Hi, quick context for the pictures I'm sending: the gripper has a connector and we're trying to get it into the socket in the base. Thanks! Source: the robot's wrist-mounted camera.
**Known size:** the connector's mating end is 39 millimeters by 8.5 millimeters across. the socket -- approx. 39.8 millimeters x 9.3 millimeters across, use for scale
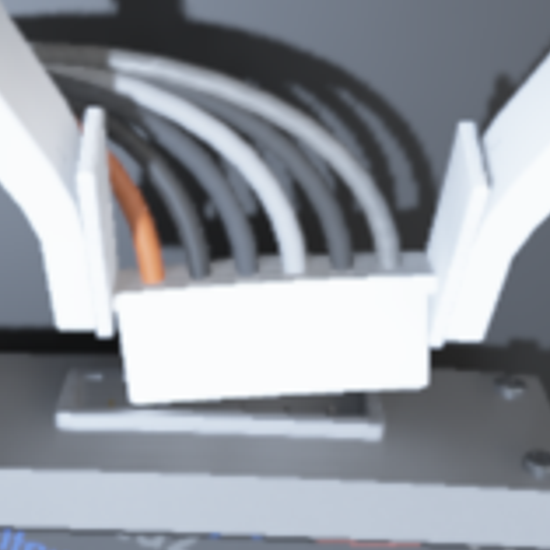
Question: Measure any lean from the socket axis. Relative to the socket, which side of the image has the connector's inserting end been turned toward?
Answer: Right
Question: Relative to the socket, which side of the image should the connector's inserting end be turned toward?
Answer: Left
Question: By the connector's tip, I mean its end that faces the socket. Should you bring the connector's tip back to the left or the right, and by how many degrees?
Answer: The left, 6°
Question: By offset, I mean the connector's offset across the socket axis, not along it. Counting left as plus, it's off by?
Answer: -8 mm
